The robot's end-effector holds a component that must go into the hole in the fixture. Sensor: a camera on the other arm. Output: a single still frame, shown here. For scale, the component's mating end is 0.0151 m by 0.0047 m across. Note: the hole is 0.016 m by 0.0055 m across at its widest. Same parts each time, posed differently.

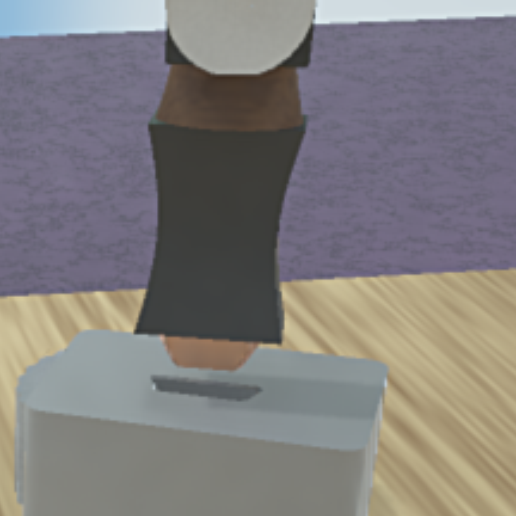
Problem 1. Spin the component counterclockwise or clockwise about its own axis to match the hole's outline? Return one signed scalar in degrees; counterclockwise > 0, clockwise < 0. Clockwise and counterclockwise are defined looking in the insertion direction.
-6.7
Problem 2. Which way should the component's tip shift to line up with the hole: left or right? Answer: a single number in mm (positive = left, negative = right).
0.2
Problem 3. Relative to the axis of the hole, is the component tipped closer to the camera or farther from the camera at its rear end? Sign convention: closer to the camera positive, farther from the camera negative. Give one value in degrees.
-3.9

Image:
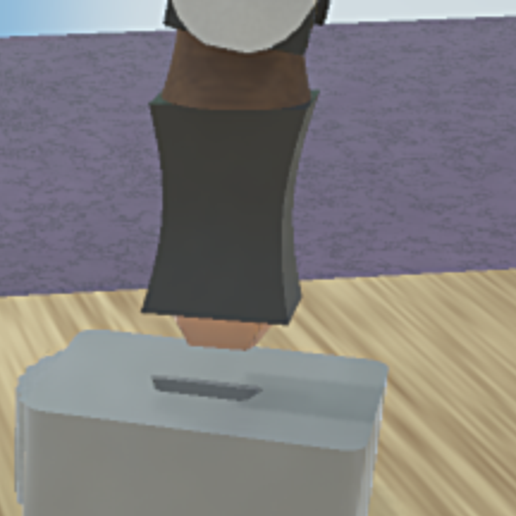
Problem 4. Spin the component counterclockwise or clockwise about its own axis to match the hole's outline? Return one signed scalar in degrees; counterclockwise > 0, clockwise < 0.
0.0
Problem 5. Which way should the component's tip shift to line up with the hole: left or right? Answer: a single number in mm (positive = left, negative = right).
1.8
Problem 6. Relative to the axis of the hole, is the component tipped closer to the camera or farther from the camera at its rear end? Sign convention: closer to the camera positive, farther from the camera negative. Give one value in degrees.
-1.2

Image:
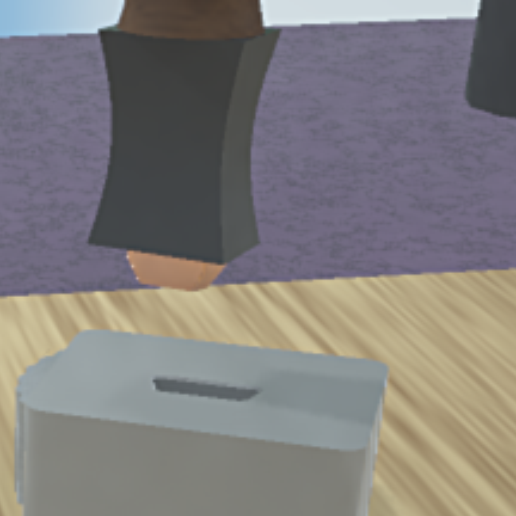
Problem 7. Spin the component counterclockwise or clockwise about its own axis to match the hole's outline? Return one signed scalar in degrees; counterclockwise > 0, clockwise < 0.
12.0
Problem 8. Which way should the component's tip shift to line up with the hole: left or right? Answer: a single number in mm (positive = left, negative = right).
-6.0
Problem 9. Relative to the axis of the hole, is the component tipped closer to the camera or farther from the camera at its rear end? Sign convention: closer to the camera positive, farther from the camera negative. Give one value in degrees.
-2.6

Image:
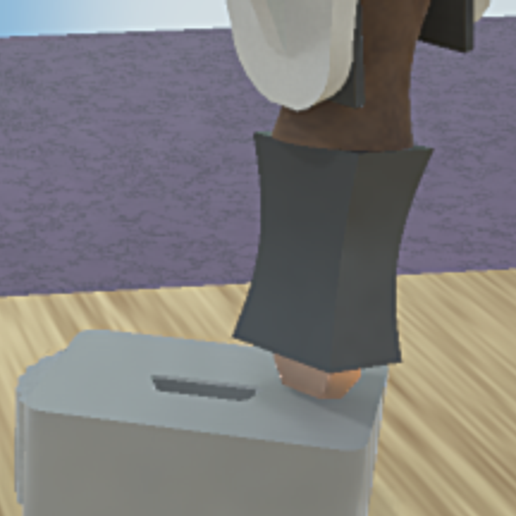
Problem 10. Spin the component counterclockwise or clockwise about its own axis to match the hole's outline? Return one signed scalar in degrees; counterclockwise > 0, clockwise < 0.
40.8
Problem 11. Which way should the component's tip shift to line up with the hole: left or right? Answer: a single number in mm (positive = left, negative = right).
15.3
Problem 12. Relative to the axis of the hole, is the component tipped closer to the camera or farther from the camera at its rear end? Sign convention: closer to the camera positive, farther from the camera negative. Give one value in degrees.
-6.3

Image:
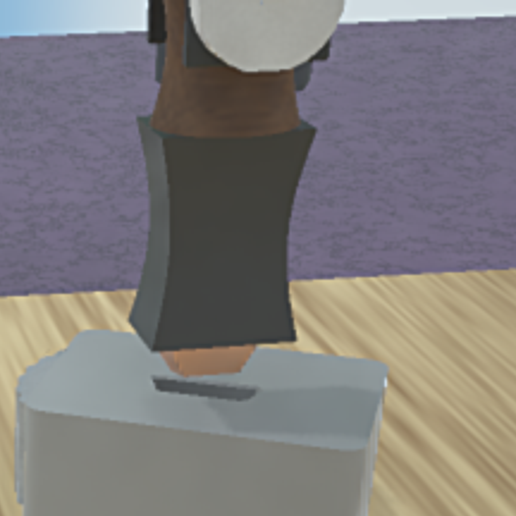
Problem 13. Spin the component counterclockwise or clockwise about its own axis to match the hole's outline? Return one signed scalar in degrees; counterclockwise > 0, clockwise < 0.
-27.6
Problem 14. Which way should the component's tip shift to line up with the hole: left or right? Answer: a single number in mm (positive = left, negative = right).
0.5
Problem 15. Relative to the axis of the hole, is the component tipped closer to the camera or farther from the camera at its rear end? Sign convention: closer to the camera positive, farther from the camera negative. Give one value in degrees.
-0.9

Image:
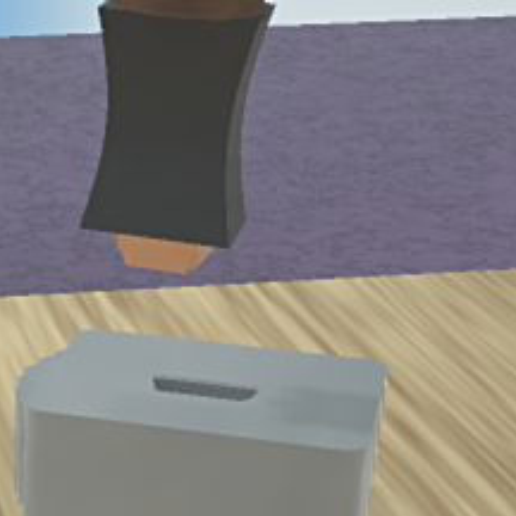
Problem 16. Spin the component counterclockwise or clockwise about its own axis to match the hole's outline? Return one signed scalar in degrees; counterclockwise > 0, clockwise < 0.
0.0
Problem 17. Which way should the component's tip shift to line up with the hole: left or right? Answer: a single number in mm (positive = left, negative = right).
-7.7
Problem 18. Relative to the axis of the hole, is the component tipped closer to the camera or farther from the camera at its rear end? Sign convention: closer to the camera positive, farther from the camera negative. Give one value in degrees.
0.7

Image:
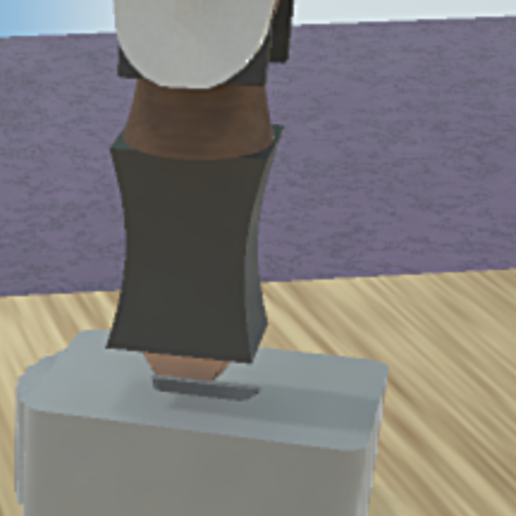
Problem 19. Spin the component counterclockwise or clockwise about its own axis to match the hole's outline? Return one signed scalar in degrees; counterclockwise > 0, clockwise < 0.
0.0
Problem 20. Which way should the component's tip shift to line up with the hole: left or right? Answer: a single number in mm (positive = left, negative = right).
-2.8
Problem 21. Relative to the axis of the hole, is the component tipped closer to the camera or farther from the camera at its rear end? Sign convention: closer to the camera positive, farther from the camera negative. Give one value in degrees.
5.2

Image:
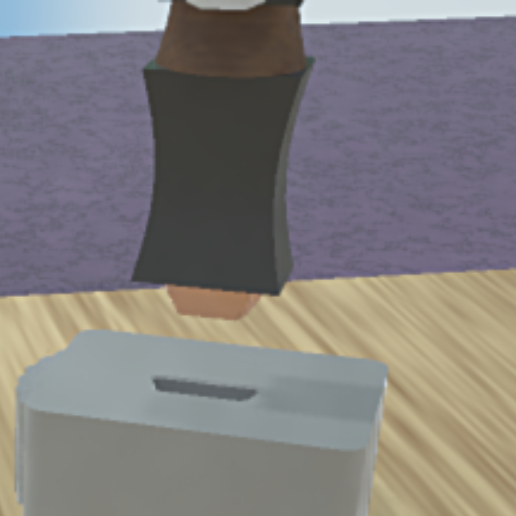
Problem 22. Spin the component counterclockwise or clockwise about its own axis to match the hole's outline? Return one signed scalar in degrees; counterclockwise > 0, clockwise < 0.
0.0
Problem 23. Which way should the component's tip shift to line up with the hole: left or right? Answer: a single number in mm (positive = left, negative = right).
0.0
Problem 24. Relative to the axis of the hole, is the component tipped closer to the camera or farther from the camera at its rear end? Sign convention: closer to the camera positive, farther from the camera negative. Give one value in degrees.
0.0
